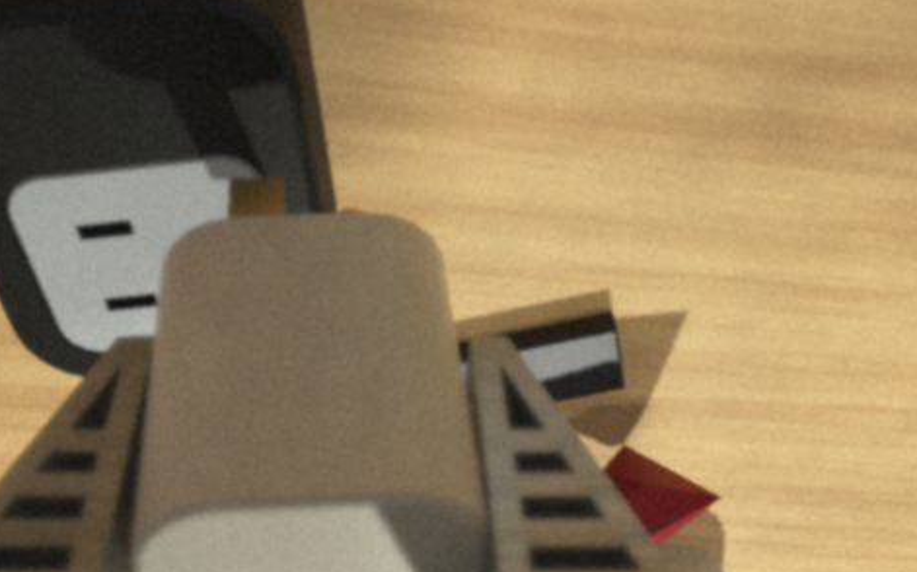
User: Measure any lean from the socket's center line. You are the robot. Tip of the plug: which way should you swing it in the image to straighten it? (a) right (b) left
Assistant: a

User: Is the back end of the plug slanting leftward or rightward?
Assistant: It slants rightward.

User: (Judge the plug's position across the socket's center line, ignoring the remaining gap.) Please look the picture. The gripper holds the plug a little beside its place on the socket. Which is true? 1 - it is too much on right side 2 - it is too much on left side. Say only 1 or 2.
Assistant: 1

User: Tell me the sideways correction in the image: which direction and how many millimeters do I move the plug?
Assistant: Left, 17.9 mm

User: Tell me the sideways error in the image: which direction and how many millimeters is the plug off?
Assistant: Right, 17.9 mm

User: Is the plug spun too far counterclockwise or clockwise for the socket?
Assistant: Clockwise

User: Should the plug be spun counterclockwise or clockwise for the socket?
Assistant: Counterclockwise

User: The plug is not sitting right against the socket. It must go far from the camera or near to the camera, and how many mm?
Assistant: Far from the camera, by 14.7 mm.
